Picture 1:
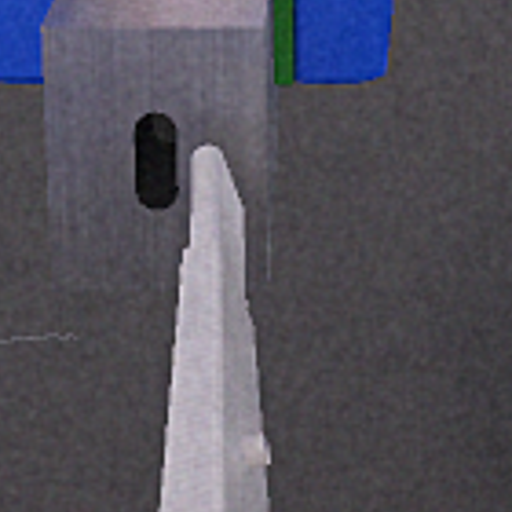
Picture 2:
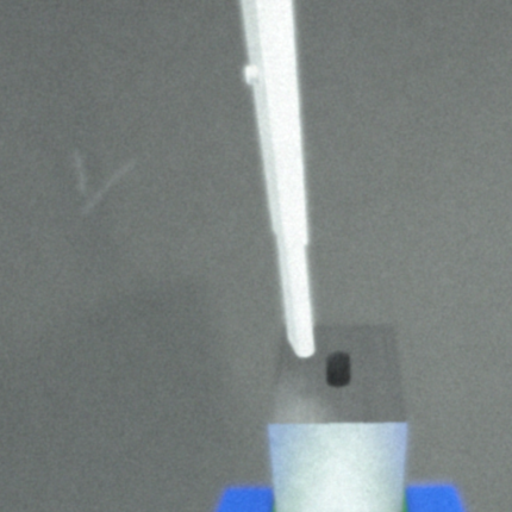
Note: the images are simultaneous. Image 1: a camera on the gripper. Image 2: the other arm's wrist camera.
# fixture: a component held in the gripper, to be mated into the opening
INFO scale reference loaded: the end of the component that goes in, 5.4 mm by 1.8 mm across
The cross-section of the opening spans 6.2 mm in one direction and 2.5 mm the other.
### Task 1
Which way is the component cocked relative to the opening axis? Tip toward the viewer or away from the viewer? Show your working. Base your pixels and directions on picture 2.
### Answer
If it were straight, the component would be seen about 55° from end-on
It's seen about 62° from end-on
Its tail end leans 62 - 55 = 7° away from the viewer, so its tip points toward the viewer
Answer: Toward

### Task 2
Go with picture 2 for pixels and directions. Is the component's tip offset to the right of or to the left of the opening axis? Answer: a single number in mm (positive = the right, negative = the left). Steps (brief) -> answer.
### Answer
Tip at (300, 344), opening at (338, 368)
Gap along the axis ≈ 2.9 mm
Pushed straight in, it lands at (301, 367)
Its miss has a component of 36.3 px to the left
Scale that way ≈ 9.63 px/mm
Offset = 36.3 / 9.63 = 3.8 mm
Answer: -3.8

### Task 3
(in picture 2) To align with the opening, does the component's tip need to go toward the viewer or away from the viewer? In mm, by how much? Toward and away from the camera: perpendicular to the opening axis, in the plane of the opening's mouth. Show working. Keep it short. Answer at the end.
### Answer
Picture 2: tip at (300, 344), opening at (338, 368)
Picture 1: tip at (217, 183), opening at (156, 161)
Let g be the gap along the axis, d the offset away from picture 2's camera, and s the offset to the right in picture 2
s ≈ -3.8 mm
In picture 2 it looks 2.5 mm out along the axis: 0.79 g + 0.61 d + 0.02 s = 2.5
In picture 1 it looks 0.4 mm out along the axis: 0.37 g + 0.89 d + 0.27 s = 0.4
Solving: g = 3.0 mm, d = 0.4 mm
Answer: 0.4 mm toward

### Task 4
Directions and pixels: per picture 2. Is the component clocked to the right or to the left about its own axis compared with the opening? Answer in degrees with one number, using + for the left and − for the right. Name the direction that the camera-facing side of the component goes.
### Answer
-17

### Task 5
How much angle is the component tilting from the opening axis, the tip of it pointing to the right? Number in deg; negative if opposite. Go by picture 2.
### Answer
3

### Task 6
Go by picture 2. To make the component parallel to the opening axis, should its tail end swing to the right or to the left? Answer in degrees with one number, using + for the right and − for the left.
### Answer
3
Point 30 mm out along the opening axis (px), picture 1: (97, 407)
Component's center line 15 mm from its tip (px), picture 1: (218, 328)
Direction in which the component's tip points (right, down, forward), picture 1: [-0.06, -0.40, 0.92]
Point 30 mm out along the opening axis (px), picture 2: (333, 62)
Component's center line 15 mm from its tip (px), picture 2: (285, 200)
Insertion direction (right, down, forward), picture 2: [0.00, 0.85, 0.53]
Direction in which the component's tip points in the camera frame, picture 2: [0.05, 0.91, 0.42]
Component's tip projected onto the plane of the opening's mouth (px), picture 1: (220, 165)

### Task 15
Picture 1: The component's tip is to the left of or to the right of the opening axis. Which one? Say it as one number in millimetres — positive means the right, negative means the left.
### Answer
3.8

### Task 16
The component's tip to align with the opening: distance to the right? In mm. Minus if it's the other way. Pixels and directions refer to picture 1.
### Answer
-3.8
